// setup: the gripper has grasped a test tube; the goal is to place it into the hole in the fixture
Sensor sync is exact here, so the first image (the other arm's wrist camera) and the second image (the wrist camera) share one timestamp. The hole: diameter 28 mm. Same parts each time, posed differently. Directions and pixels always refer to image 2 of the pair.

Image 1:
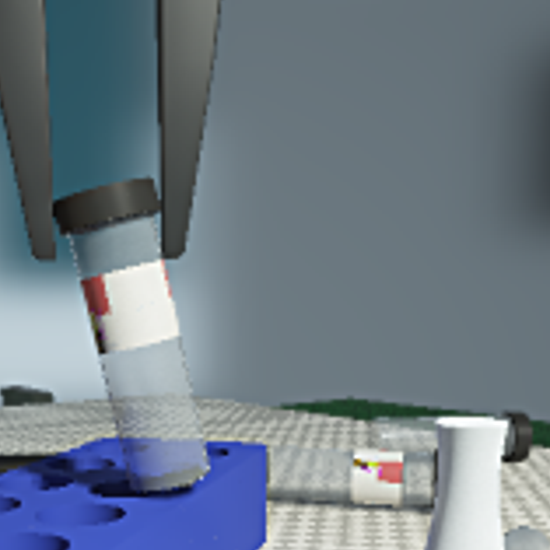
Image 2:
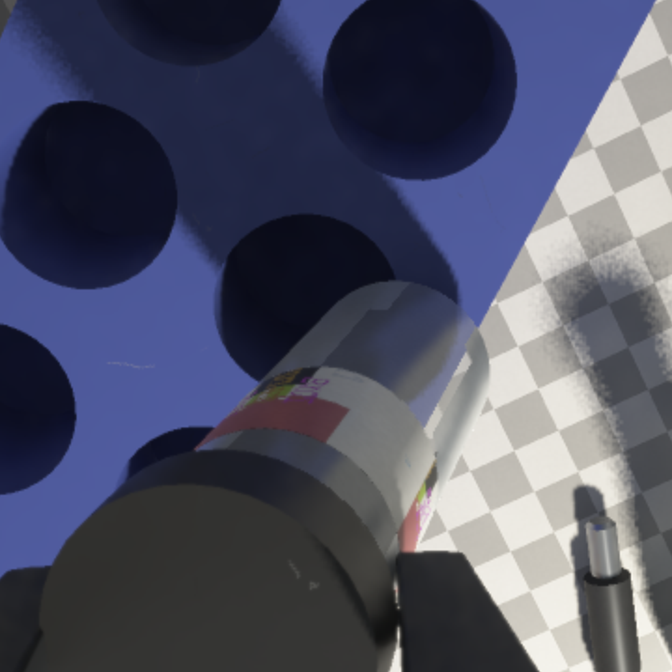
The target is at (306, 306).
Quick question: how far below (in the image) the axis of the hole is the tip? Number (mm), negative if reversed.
8
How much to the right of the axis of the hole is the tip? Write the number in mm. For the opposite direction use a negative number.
14
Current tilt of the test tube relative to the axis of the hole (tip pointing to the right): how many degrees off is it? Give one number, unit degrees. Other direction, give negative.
12
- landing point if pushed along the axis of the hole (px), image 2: (399, 361)

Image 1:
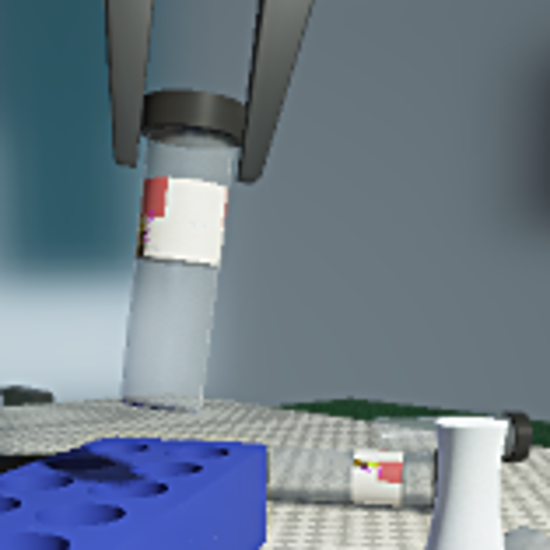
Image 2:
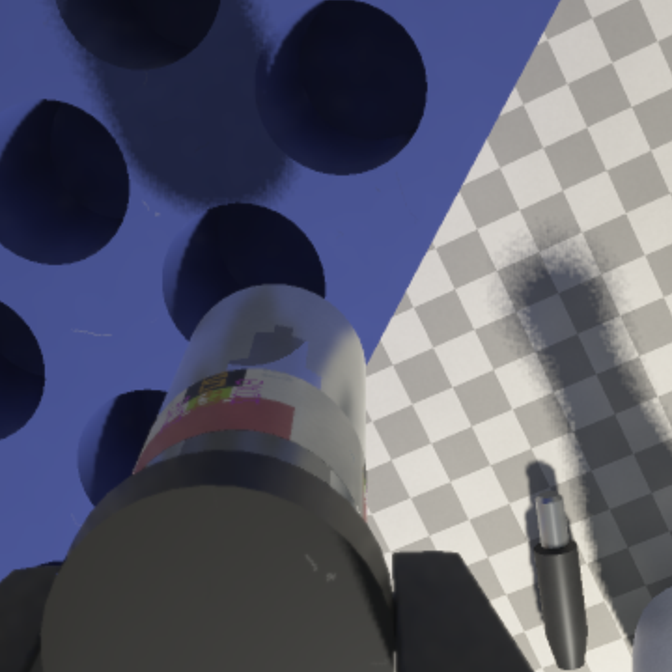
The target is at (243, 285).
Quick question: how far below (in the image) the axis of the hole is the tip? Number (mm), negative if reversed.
6
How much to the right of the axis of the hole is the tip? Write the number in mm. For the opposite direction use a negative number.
11
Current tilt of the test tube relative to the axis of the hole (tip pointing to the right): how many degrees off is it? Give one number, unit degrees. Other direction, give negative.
-8
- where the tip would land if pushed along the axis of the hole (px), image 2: (308, 322)

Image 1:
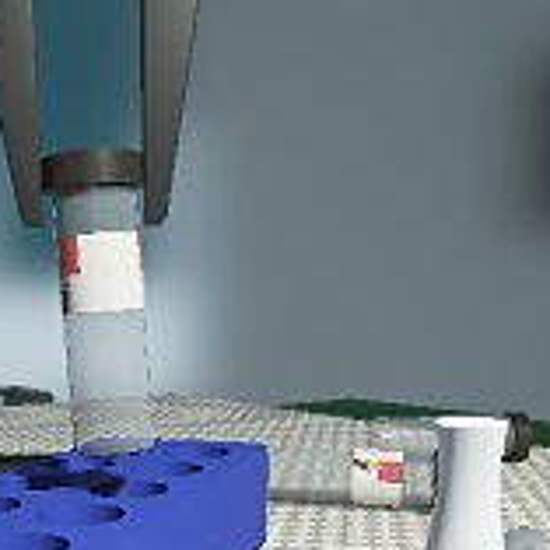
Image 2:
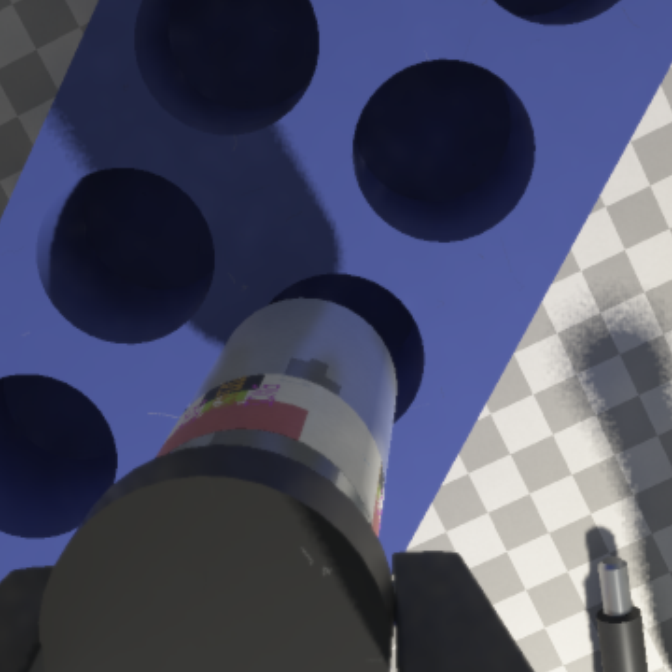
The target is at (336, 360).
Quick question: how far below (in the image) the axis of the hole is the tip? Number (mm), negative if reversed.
0
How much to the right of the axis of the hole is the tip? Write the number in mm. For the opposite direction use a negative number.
-4
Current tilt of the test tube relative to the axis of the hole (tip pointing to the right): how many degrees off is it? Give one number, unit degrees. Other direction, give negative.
3
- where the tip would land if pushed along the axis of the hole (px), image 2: (309, 362)

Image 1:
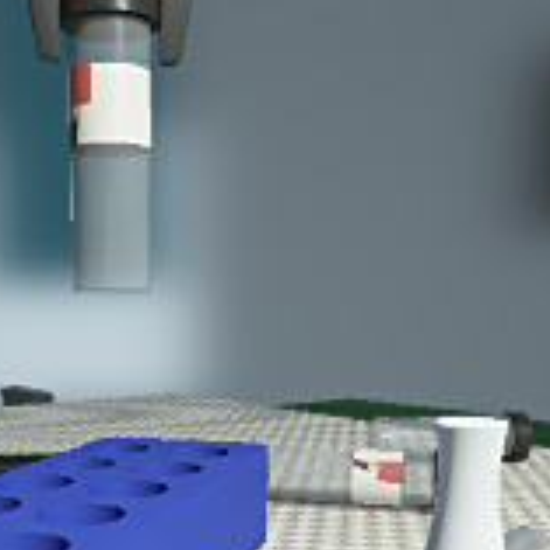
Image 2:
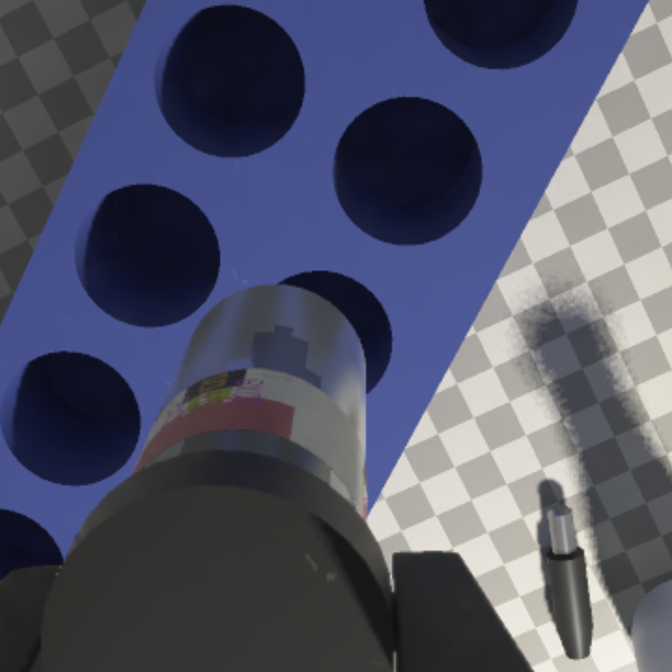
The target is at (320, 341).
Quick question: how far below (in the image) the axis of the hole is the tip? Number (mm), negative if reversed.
-14
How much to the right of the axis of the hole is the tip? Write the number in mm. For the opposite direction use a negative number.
-3
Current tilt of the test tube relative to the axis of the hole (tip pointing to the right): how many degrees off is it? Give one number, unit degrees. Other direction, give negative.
-1
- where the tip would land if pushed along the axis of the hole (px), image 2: (302, 271)

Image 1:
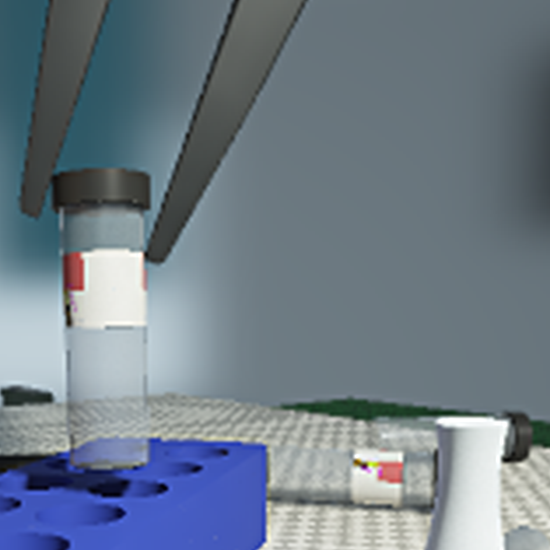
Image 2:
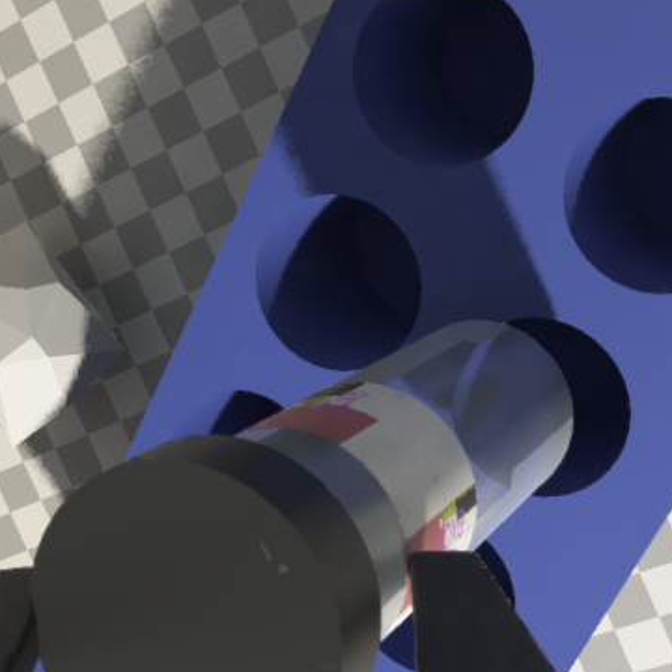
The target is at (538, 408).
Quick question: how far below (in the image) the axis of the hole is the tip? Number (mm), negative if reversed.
-1
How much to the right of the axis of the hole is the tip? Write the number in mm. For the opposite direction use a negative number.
-6
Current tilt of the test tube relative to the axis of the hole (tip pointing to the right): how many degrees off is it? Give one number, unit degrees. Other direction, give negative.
0
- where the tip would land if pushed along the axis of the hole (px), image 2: (500, 396)
